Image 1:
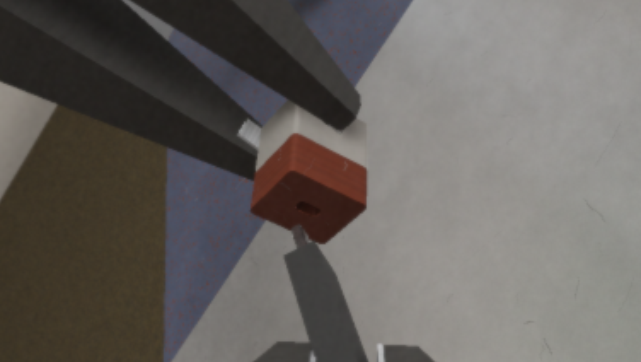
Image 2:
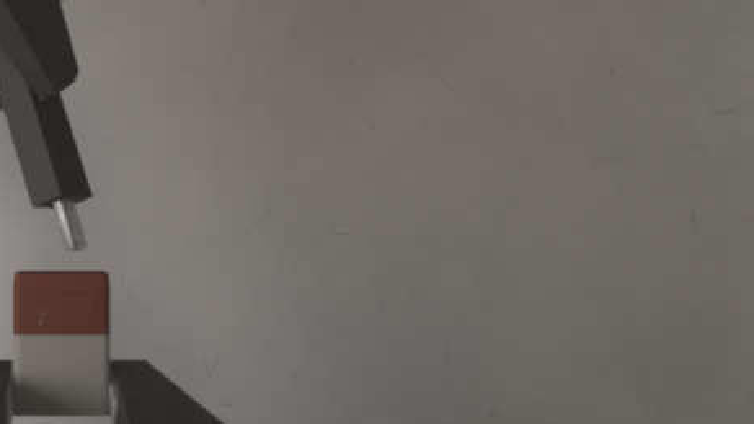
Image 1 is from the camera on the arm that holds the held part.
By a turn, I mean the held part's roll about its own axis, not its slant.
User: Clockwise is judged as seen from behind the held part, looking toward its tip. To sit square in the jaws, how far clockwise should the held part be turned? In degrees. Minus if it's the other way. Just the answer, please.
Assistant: 23
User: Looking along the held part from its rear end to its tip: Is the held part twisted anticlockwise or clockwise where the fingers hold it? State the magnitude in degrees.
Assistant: anticlockwise, 23 degrees
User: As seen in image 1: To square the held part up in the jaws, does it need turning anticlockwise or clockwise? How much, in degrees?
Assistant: clockwise, 23 degrees
